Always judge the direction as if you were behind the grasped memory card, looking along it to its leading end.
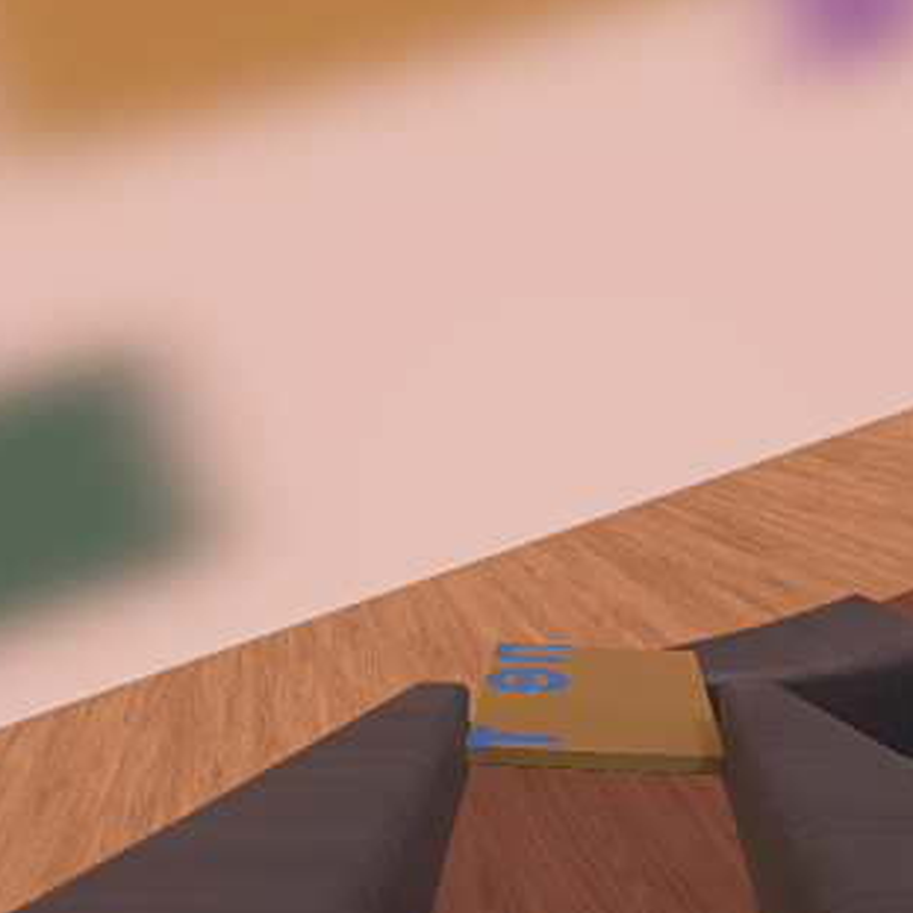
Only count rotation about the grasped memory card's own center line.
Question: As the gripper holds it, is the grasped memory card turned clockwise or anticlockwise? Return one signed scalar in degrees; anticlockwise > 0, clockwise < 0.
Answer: -3
